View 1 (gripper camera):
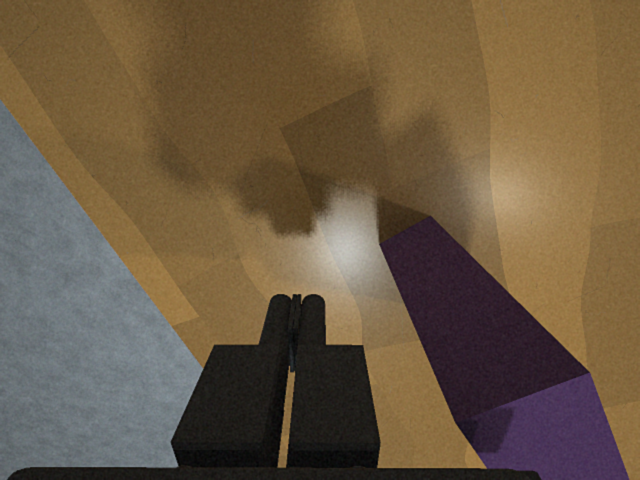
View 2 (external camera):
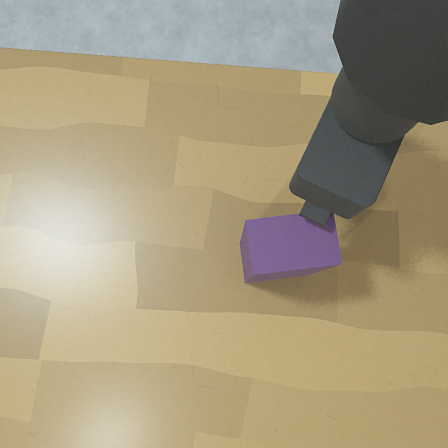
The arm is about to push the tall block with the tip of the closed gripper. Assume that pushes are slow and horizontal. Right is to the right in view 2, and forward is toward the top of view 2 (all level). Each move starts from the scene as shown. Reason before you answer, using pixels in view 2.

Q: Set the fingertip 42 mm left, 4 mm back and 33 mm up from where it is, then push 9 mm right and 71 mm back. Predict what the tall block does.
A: Center of mass: (282, 252)
Path: (273, 156) to (290, 266)
The push is 84 mm up, and the edge of the base is 16 mm past the center of mass.
Tipping takes table friction over about 0.2, and most tables have more.
Answer: It starts to tip over.

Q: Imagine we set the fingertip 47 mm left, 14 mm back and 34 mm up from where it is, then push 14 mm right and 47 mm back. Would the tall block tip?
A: Center of mass: (282, 252)
Path: (265, 170) to (288, 244)
The push is 85 mm up, and the edge of the base is 16 mm past the center of mass.
Tipping takes table friction over about 0.2, and most tables have more.
Answer: Yes
